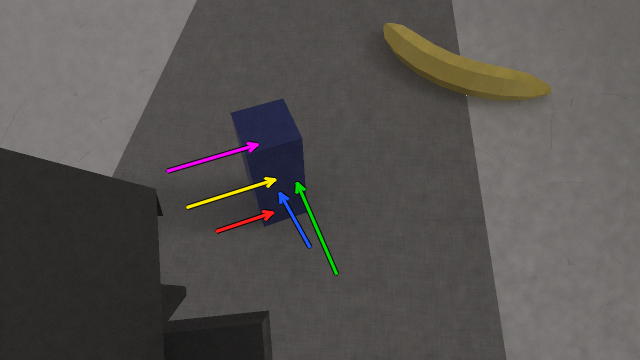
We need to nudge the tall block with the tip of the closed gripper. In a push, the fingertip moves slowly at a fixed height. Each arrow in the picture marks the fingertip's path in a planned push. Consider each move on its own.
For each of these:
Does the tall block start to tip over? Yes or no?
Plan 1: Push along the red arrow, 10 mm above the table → No
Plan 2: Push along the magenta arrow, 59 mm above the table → Yes
